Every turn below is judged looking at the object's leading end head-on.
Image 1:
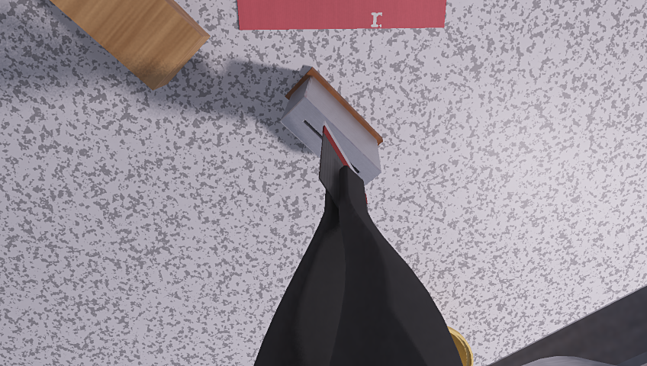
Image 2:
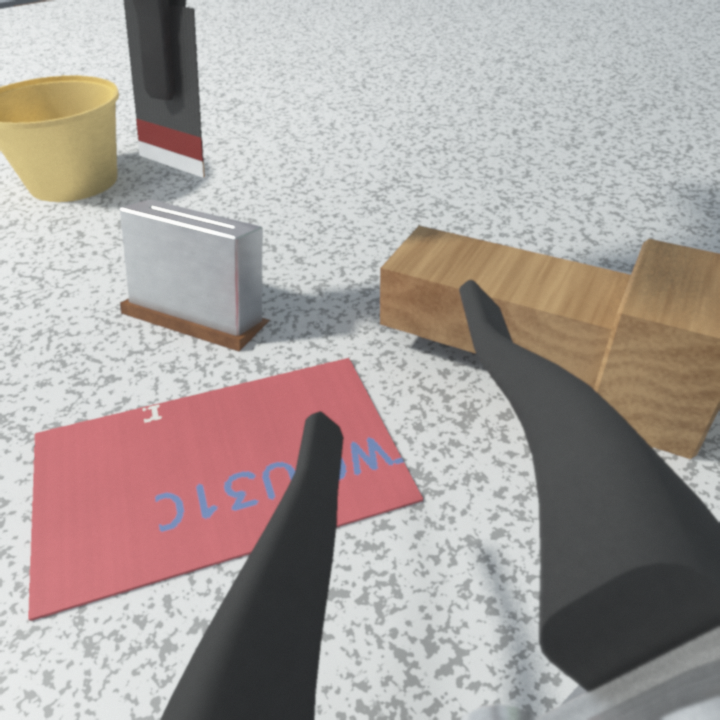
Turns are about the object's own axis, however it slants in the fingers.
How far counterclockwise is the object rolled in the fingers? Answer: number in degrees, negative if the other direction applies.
15
